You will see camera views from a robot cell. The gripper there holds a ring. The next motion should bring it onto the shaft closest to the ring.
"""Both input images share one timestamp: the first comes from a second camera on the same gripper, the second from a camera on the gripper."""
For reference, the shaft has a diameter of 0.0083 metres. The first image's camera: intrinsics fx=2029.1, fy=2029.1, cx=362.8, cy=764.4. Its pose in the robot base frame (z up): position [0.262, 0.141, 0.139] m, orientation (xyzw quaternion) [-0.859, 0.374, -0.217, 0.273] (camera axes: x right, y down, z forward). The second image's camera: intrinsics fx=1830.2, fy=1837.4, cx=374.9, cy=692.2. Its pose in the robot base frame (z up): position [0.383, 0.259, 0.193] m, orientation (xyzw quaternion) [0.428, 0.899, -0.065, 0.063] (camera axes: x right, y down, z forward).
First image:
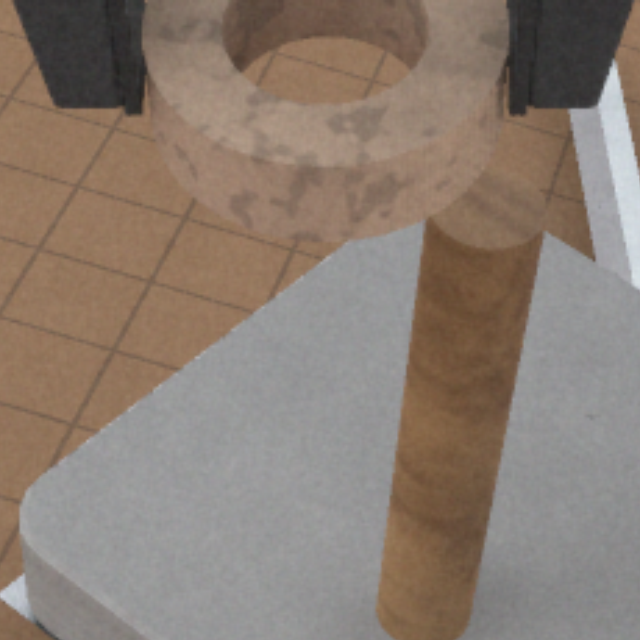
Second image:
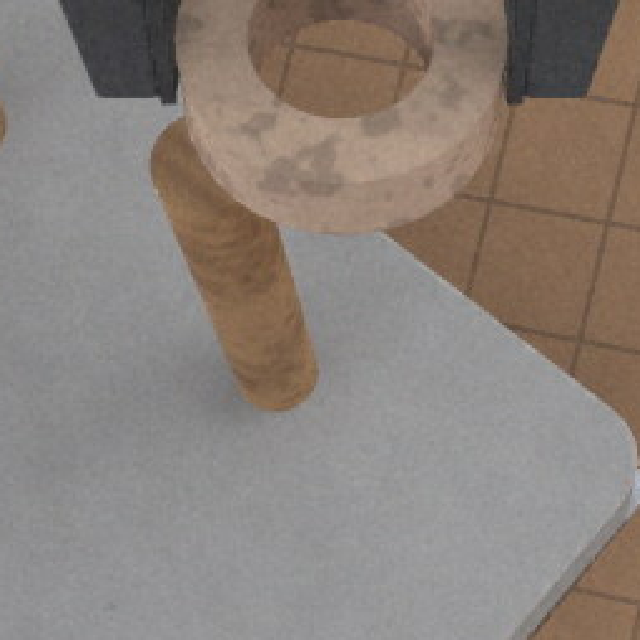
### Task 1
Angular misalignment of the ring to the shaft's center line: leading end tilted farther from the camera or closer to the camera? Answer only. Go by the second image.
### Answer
Closer
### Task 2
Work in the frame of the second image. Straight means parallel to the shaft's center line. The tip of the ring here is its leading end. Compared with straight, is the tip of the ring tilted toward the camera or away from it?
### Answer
The tip is tilted 5° toward the camera.
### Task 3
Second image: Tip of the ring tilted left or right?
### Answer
Left
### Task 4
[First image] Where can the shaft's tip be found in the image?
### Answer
(487, 206)
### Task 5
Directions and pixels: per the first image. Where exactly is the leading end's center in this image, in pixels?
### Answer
(327, 109)
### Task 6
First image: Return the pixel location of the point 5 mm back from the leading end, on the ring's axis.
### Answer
(326, 50)
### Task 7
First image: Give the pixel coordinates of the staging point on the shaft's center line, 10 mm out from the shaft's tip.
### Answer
(507, 86)
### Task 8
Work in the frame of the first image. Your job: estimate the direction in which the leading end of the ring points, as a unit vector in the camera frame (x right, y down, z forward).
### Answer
[0.00, 0.45, 0.89]
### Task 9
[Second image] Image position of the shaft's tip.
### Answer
(203, 162)
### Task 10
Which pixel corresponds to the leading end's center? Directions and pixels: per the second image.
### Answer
(343, 96)
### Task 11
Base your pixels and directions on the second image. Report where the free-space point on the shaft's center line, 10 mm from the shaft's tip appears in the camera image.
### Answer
(179, 96)
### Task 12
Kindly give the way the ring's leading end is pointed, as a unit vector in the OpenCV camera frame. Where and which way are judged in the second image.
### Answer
[0.00, 0.29, 0.96]
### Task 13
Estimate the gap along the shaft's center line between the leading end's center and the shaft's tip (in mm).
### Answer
7.9
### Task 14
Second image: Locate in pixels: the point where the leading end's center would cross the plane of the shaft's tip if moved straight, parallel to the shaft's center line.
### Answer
(352, 148)
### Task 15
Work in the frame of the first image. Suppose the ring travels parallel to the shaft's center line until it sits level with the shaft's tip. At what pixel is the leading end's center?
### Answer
(320, 204)
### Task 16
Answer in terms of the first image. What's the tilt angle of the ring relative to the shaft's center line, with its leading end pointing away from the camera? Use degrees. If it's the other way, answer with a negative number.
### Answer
+6
